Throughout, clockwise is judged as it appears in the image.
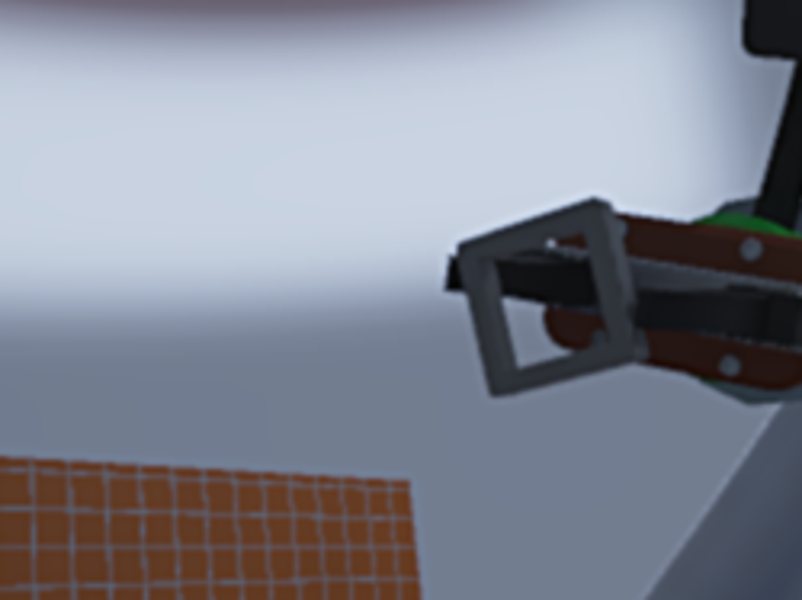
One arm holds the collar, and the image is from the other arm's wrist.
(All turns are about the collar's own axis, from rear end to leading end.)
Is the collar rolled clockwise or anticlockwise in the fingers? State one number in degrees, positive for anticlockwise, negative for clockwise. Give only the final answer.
24.7
